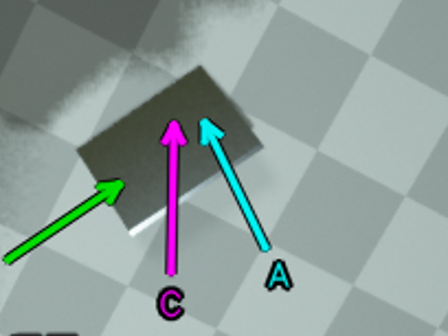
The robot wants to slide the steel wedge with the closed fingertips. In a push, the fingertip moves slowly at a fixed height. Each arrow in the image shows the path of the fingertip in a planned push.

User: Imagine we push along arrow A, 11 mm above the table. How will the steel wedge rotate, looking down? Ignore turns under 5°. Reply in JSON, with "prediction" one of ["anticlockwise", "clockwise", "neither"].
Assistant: {"prediction": "anticlockwise"}
